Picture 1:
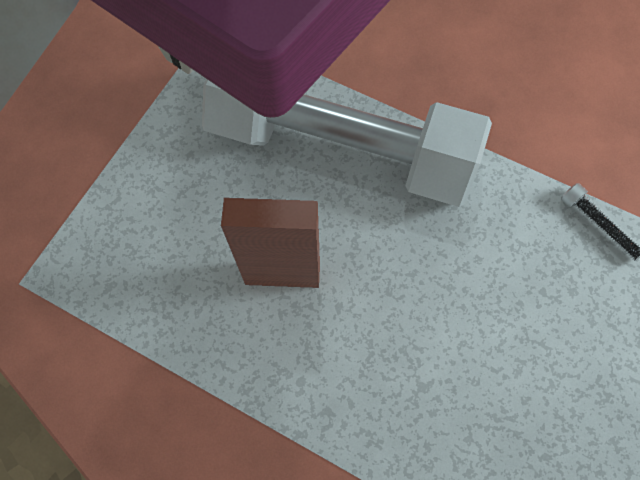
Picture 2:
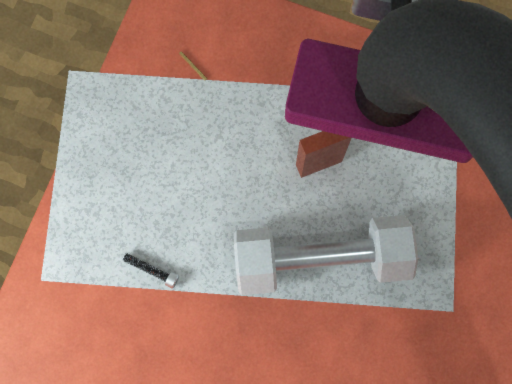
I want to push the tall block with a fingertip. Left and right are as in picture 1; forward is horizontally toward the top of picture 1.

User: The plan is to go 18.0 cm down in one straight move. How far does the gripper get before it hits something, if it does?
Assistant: About 13.3 cm
